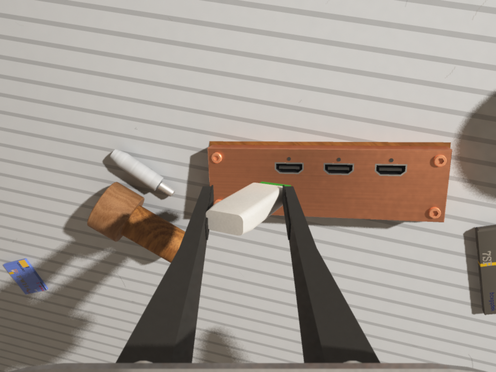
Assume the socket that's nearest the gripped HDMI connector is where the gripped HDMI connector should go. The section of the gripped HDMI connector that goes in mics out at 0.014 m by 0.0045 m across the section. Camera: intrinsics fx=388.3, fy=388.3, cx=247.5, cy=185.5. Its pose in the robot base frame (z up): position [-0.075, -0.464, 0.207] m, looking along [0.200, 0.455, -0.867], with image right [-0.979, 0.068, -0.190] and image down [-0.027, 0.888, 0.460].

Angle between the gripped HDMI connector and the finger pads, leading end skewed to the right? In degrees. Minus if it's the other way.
27
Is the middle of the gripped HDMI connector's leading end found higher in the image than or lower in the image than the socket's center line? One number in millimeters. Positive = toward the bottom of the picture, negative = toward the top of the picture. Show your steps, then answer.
Leading end at [276, 188], socket at [289, 168]
Gap along the axis ≈ 42.3 mm
Pushed straight in, it lands at [286, 167]
Its miss has a component of 0.6 px toward the top of the picture
Scale that way ≈ 1.78 px/mm
Offset = 0.6 / 1.78 = 0.3 mm
=> -0.3
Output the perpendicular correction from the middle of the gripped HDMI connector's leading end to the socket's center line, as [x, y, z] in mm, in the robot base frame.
[-1.4, 0.4, 0.1]
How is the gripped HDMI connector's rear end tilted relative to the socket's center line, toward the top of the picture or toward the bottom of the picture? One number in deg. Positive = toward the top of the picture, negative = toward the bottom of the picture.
-1
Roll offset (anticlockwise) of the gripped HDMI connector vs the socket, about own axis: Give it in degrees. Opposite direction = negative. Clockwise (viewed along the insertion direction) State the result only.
-1
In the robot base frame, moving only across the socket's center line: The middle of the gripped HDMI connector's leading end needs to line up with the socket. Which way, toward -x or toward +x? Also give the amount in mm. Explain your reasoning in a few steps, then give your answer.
Move to the right ≈ 1.4 mm, along [-1.00, 0.03, 0.01]
Move toward the bottom of the picture ≈ 0.4 mm, along [0.03, 0.98, 0.21]
x: 1.4 × -1.0 + 0.4 × 0.03 = -1.4 mm
=> -x, 1.4 mm
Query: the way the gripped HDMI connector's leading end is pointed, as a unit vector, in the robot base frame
[-0.27, 0.19, -0.94]
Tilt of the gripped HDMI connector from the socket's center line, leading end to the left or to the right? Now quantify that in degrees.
right, 15°
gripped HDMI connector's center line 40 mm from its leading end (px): [232, 216]
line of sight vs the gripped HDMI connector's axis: 28°
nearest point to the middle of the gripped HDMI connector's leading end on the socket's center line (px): [279, 188]
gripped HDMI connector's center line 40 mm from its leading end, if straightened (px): [261, 218]
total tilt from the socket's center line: 15°
